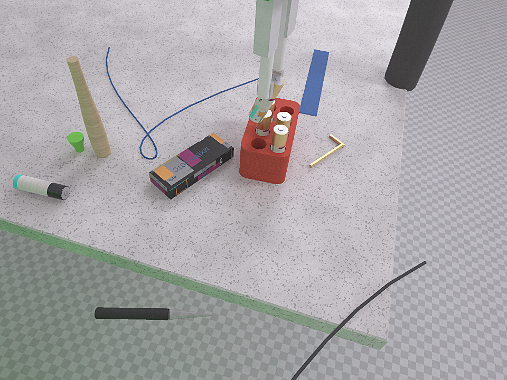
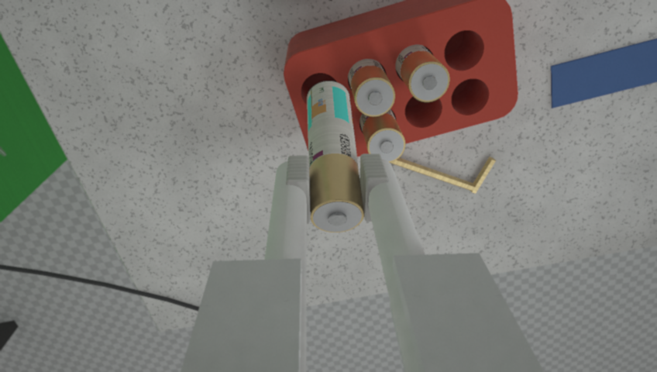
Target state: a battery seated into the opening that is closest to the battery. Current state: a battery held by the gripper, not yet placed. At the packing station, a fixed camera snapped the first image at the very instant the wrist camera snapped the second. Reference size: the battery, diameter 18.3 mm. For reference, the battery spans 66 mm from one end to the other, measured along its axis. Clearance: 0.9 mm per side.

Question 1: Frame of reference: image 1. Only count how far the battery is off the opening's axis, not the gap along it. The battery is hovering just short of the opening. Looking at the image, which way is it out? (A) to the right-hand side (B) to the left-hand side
B

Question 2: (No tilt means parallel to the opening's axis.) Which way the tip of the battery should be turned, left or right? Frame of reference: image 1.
It should be turned to the right.

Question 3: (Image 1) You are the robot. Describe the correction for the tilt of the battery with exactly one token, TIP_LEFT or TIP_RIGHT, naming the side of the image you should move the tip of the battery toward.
TIP_RIGHT

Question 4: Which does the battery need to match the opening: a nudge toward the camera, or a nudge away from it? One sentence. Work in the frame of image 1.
It needs a nudge toward the camera.

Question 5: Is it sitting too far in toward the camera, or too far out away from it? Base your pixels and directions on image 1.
Too far out away from it

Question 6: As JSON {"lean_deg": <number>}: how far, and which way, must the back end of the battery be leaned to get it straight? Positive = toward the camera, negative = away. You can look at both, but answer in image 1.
{"lean_deg": -7}

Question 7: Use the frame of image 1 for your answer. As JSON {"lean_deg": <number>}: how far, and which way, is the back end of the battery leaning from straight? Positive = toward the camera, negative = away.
{"lean_deg": 7}

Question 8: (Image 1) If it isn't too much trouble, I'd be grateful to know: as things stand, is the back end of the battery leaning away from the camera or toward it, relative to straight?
Toward
